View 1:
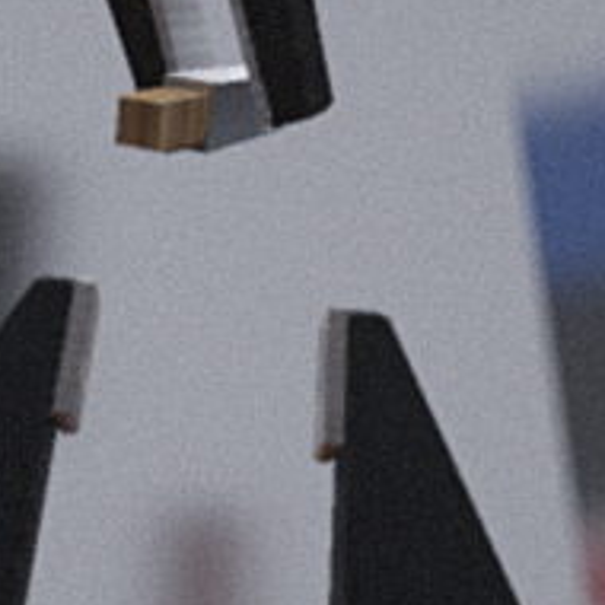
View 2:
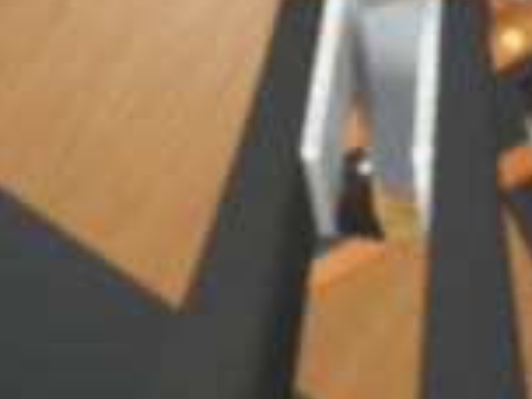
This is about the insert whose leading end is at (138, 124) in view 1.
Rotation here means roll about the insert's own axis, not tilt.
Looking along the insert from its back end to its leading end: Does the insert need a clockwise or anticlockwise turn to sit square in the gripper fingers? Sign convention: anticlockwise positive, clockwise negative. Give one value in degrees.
-23
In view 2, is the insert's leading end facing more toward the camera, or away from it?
away
